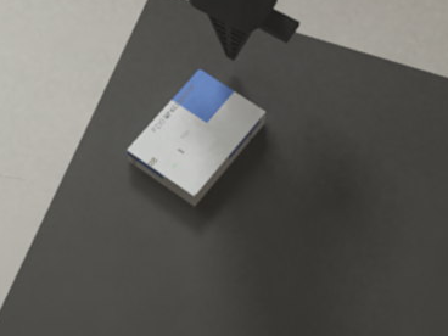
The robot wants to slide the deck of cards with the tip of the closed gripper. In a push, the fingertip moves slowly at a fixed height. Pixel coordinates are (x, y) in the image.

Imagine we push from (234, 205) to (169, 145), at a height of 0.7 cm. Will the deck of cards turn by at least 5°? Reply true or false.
true
